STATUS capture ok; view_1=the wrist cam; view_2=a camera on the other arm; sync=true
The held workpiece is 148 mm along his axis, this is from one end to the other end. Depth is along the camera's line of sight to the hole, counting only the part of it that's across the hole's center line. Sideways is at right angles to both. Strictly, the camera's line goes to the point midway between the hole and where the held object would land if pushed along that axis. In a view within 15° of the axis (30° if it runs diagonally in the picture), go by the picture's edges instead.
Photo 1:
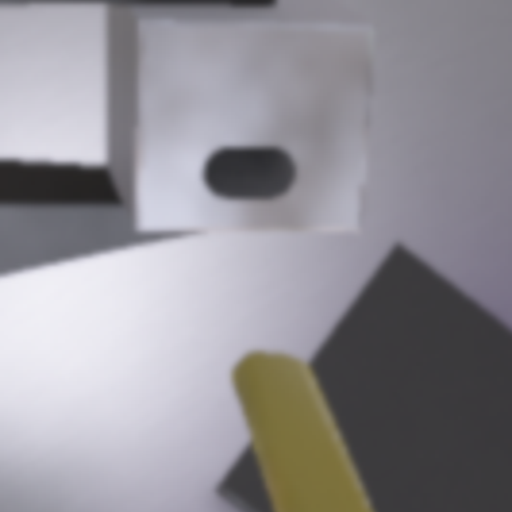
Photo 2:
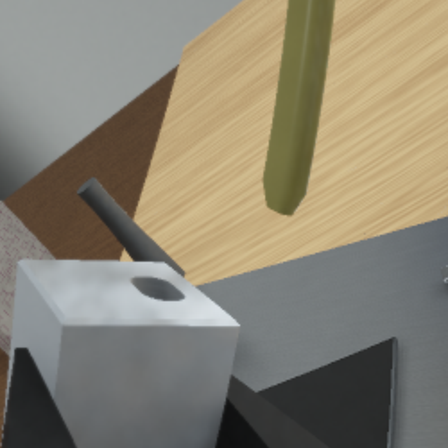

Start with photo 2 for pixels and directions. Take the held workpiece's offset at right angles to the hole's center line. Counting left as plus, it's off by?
-18.3 mm
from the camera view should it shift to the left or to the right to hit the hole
to the left
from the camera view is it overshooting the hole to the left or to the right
to the right
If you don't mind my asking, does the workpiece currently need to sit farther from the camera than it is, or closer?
closer
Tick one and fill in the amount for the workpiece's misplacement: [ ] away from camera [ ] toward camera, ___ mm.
Away from camera, 10.4 mm
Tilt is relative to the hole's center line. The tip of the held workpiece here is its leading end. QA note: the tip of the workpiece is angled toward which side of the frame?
Left
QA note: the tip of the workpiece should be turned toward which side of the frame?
Right
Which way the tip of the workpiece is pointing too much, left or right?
It points too much to the left.
